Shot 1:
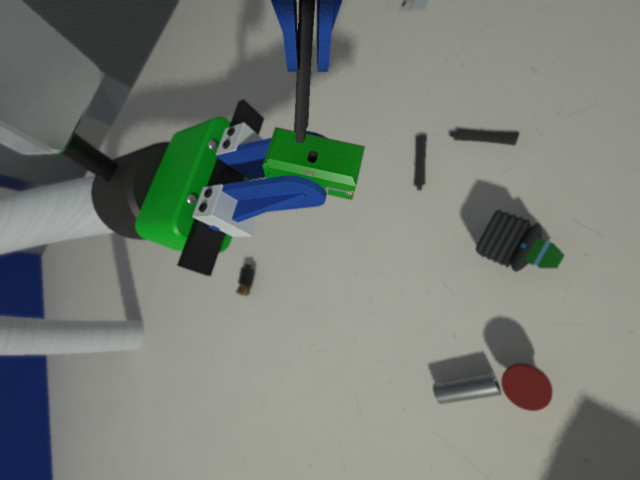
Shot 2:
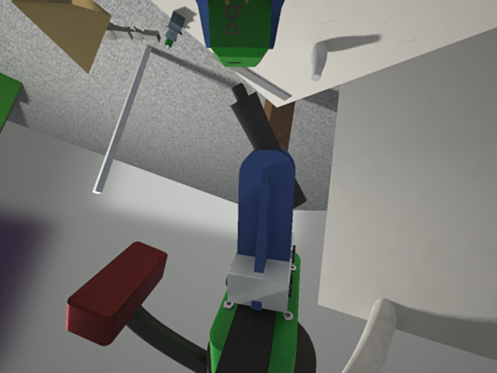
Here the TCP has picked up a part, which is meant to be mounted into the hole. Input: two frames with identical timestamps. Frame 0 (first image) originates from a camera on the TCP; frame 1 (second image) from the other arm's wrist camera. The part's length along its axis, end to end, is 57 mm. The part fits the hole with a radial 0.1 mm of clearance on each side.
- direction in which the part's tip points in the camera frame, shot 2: [-0.45, -0.84, -0.30]
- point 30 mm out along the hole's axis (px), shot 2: [235, 138]
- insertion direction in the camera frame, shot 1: [-0.02, 0.29, 0.96]
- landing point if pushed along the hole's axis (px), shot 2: [236, 61]
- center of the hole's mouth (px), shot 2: [234, 62]

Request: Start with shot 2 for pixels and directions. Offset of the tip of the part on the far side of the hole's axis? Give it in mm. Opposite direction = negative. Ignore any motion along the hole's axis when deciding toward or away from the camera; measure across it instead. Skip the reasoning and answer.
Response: -4.9

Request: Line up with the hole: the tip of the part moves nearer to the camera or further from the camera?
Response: further
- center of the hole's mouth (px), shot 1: [312, 156]
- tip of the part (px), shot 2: [236, 85]
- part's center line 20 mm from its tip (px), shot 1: [303, 85]

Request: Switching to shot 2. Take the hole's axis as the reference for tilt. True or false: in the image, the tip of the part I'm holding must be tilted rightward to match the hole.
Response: True

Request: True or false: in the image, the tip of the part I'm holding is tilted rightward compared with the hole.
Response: False
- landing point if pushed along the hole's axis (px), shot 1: [301, 152]

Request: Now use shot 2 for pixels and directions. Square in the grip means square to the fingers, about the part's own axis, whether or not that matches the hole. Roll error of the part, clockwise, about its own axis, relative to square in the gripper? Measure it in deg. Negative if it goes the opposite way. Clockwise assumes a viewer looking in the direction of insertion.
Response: +15
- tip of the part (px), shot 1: [300, 140]

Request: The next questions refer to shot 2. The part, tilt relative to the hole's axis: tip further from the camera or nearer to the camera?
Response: further

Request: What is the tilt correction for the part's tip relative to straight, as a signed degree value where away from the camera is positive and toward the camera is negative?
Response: -3°

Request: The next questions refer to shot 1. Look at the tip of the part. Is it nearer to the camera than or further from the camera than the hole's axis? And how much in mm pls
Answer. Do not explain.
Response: 2.1 mm further

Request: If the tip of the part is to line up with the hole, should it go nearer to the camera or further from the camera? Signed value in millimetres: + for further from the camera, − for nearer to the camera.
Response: -2.1
